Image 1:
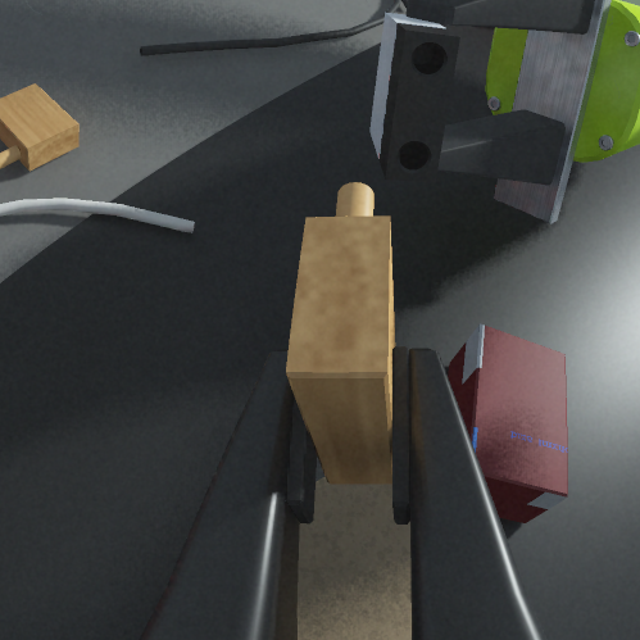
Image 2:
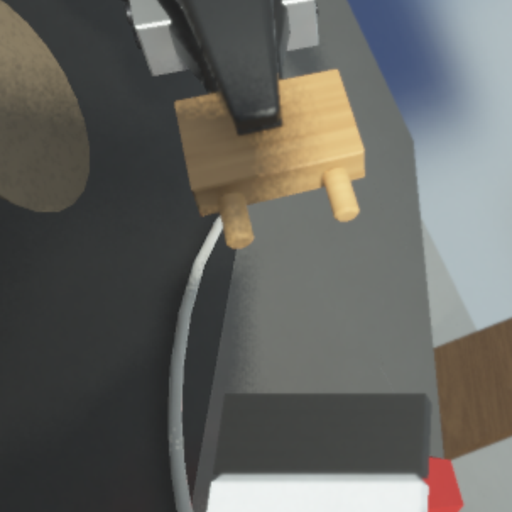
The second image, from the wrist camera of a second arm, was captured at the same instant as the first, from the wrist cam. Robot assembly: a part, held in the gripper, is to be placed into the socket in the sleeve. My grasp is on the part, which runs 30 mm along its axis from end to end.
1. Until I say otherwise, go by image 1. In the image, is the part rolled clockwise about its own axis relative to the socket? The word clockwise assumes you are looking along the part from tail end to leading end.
No
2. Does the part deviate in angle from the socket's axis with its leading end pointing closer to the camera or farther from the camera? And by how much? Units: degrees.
16.6° closer
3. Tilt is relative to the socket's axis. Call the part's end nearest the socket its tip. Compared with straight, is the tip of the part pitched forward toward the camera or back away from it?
The tip is pitched forward toward the camera.
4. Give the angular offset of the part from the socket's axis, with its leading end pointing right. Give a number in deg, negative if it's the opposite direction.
13.7
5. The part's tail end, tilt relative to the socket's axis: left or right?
Left
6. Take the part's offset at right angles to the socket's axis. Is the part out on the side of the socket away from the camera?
Yes
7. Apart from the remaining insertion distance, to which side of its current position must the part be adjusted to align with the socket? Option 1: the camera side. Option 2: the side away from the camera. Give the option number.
1
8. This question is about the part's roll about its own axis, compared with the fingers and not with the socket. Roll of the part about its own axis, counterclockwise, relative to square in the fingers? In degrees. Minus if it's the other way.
0.0
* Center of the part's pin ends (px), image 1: [360, 241]
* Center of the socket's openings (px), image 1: [421, 109]
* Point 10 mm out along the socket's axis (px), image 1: [431, 125]
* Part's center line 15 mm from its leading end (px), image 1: [355, 330]
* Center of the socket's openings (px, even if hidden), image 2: [332, 398]
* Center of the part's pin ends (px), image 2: [295, 229]
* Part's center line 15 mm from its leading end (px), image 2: [277, 160]
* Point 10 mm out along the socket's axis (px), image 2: [338, 330]
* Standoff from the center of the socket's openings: 30.6 mm
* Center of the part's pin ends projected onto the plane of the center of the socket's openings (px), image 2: [273, 410]
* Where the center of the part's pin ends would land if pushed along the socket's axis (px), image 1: [347, 165]
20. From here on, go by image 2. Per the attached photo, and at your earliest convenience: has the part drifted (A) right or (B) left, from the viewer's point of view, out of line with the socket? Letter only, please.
B
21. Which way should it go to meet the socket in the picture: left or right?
Right
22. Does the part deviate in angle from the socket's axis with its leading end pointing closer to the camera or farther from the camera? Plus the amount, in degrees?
10.4° closer
